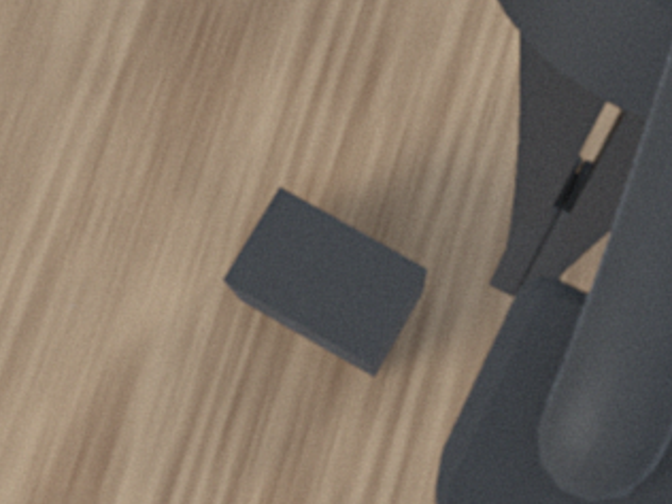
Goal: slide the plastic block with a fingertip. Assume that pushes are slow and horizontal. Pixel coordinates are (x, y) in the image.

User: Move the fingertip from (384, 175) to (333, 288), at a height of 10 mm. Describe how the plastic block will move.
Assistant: It slides along with almost no turn.
